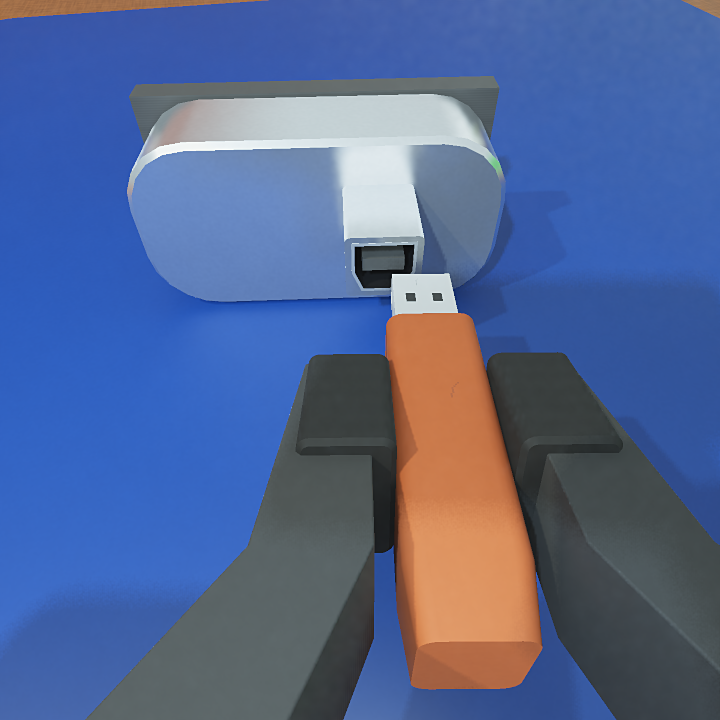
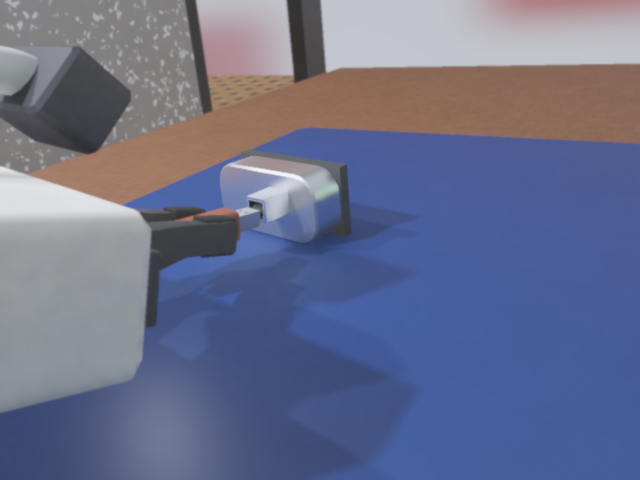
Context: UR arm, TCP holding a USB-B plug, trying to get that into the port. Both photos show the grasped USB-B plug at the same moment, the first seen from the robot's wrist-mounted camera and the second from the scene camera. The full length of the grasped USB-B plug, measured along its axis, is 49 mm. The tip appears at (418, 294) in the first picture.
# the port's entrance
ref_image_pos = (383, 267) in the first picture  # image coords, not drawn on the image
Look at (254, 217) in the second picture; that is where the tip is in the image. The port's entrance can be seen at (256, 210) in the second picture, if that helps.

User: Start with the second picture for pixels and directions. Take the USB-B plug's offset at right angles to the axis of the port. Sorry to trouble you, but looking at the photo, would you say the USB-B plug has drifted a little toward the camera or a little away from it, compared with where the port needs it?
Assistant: toward

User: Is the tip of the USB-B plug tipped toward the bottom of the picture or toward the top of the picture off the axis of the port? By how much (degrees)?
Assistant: down, 6 degrees

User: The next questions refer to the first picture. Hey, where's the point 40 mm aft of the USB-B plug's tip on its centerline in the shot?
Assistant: (456, 557)

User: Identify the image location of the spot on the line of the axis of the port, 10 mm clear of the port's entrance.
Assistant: (388, 312)

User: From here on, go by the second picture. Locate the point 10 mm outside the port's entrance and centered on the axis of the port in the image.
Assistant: (239, 217)

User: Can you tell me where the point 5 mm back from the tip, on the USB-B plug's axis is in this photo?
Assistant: (245, 219)

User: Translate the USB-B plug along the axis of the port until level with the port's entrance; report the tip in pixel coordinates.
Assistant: (264, 212)

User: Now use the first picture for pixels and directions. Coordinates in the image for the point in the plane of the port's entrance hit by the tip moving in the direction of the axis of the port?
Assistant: (414, 268)

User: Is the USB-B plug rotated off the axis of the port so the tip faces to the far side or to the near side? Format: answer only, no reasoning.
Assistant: far side

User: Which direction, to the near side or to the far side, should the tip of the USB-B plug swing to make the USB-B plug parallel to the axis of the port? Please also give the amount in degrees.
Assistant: near side, 6 degrees

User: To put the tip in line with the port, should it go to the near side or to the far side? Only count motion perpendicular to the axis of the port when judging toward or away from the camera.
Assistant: near side

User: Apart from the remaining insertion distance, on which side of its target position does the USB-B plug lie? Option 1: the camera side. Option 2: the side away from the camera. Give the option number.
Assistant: 2
